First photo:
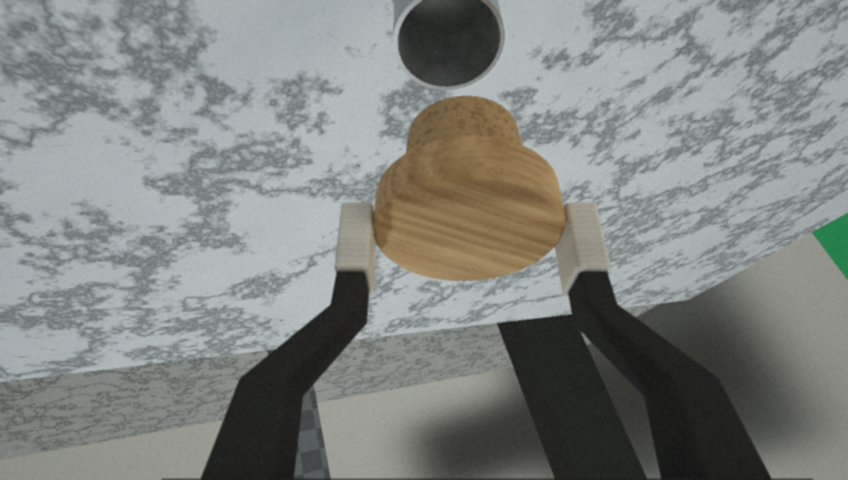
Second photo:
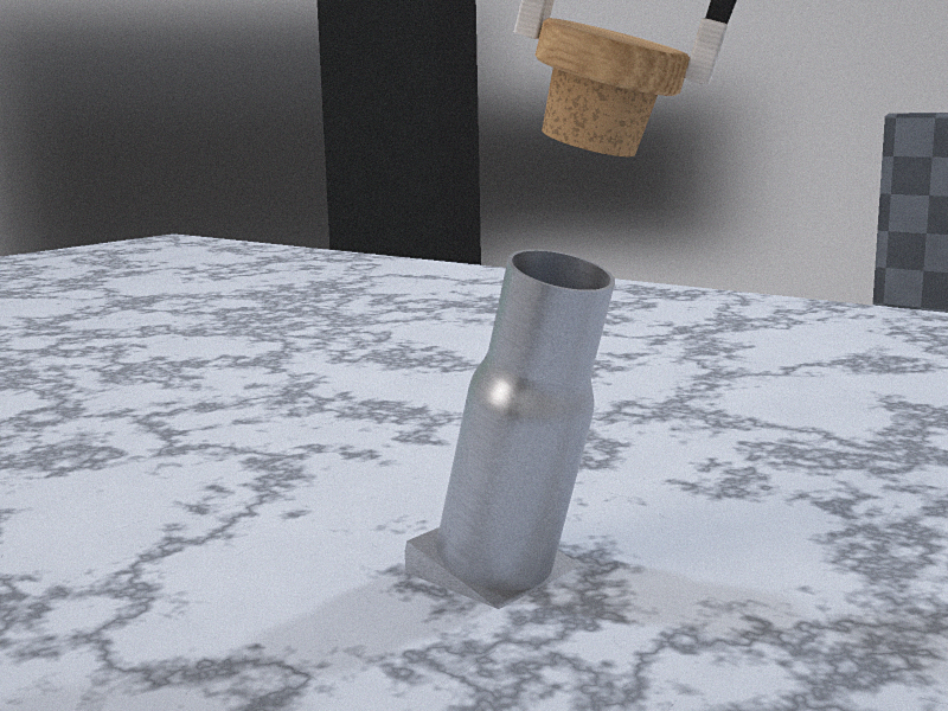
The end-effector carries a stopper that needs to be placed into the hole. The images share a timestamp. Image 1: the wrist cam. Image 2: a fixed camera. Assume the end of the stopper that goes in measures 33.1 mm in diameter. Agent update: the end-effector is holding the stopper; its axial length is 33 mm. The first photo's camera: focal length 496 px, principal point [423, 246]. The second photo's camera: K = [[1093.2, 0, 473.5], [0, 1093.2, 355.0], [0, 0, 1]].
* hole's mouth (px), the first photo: [448, 43]
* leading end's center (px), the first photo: [462, 138]
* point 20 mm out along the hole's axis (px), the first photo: [453, 81]
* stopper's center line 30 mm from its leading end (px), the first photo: [467, 227]
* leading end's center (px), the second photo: [588, 142]
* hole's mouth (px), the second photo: [561, 269]
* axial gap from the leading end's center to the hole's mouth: 42.5 mm
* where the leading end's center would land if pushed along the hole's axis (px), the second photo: [559, 266]
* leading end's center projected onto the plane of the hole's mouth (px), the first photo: [452, 50]
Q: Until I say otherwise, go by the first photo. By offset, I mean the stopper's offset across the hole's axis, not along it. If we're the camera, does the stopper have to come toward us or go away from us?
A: toward us
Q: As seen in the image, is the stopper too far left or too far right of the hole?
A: Too far right
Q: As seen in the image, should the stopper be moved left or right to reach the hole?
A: Left
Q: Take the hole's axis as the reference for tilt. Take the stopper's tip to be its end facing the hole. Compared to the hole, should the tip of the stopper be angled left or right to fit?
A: Left.
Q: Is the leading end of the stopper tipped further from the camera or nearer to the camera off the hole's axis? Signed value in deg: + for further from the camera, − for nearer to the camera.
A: -3
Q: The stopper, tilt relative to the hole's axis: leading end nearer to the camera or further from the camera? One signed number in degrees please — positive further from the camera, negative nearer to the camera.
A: -3
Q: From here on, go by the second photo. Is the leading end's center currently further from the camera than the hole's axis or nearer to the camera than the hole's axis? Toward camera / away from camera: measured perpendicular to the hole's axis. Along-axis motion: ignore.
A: further
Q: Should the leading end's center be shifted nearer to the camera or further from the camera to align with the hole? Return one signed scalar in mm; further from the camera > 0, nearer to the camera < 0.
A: -2.5
